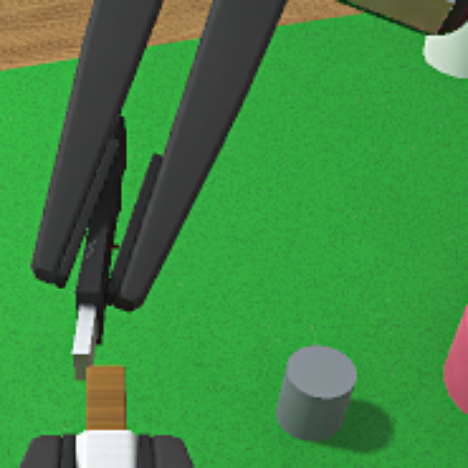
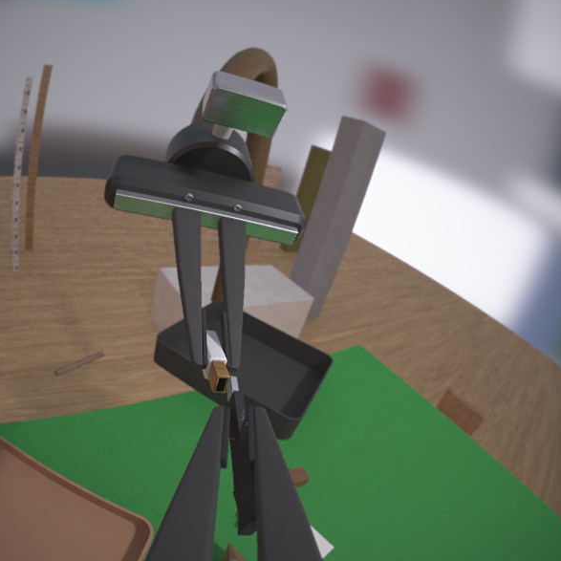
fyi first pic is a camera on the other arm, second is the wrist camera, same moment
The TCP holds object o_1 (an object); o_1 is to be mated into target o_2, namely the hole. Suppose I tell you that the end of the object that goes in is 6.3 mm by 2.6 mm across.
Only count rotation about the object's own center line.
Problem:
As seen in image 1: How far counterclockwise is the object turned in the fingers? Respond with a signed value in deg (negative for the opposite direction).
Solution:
18.1
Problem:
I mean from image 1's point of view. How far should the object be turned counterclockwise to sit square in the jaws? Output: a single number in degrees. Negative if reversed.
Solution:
-18.1
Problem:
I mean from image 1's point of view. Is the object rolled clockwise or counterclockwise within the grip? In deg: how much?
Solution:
18.1° counterclockwise
